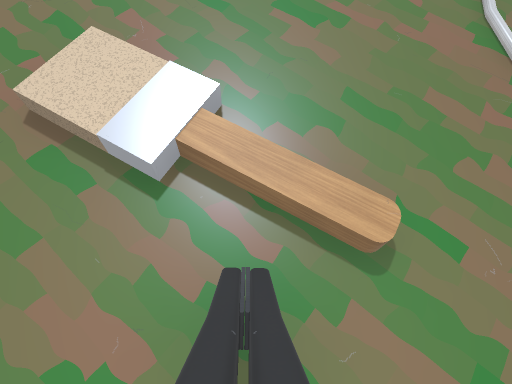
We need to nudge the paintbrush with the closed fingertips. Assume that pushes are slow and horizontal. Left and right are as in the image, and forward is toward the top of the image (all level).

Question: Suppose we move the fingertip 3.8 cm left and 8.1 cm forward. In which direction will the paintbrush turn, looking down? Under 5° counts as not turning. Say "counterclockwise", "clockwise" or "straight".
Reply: straight

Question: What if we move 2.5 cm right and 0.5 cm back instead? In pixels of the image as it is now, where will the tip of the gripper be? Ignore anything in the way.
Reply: [321, 298]

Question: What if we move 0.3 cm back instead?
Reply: [245, 292]

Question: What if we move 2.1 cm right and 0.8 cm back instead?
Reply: [309, 307]

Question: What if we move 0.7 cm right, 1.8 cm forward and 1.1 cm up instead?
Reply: [267, 221]

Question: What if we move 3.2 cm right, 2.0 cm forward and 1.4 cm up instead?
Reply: [346, 210]
